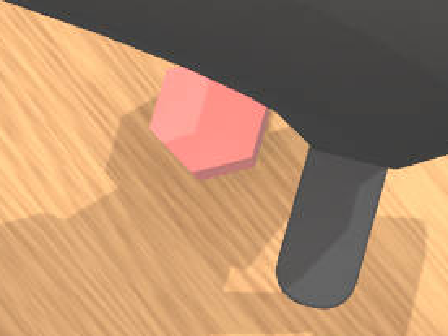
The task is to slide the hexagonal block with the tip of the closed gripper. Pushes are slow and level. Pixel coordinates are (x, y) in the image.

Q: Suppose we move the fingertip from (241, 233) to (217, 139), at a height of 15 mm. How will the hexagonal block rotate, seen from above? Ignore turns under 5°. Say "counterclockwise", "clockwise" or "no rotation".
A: no rotation
